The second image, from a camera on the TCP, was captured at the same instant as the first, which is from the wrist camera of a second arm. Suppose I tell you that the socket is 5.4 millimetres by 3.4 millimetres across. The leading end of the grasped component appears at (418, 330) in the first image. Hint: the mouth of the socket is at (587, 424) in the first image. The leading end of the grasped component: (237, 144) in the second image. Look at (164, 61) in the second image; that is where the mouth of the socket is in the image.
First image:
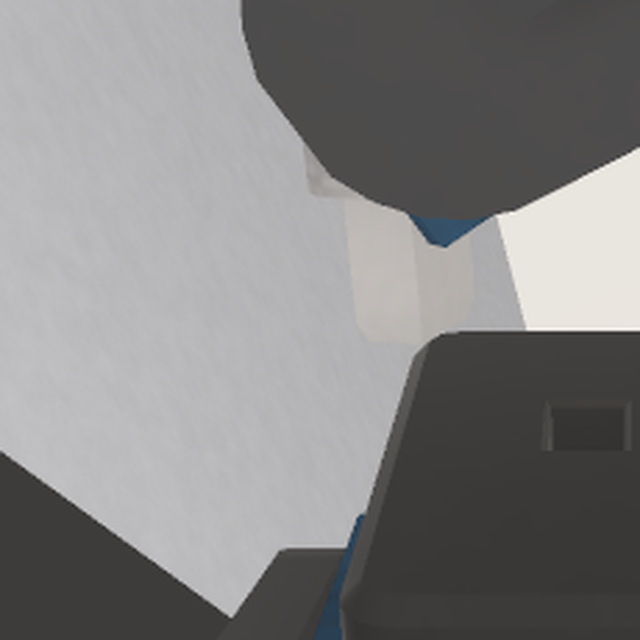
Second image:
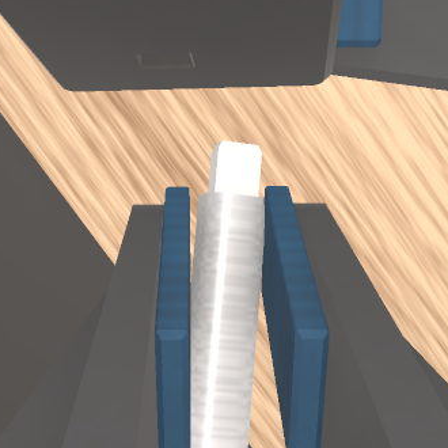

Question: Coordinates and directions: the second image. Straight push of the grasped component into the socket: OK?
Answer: Not yet. Tilt the grasped component's rear end 4° right and 3° towards the camera, pivoting on its tip. Roll it 21° counterclockwise, as seen from its rear end. Shift the grasped component 8 mm left and 6 mm towards the camera. Then push it straight in.
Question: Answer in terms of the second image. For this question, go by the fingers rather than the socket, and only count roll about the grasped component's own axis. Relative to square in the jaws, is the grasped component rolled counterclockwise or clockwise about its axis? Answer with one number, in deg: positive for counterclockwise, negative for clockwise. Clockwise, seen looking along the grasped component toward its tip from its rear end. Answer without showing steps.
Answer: -14
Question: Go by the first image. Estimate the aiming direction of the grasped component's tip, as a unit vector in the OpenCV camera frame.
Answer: [0.04, 0.91, 0.41]
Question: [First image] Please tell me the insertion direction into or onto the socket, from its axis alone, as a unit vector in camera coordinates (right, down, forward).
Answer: [0.00, 0.88, 0.47]
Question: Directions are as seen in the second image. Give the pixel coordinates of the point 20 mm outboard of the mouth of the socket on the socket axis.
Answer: (159, 259)
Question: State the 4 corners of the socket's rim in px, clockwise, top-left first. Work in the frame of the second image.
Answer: (134, 56), (188, 54), (192, 67), (141, 68)
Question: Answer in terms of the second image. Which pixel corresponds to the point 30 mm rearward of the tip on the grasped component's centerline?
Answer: (212, 433)
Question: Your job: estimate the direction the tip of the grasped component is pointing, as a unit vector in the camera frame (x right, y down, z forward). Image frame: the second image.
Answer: [0.09, -0.99, 0.11]
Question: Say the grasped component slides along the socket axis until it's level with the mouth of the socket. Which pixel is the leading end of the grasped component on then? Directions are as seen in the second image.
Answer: (237, 82)
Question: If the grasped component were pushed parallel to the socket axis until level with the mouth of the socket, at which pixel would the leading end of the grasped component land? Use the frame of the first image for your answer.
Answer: (428, 489)
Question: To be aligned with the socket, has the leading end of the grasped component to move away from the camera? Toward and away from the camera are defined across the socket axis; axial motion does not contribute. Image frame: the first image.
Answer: yes
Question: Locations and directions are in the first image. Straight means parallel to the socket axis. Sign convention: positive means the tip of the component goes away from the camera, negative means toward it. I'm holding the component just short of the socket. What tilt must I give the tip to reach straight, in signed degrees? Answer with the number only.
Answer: 4
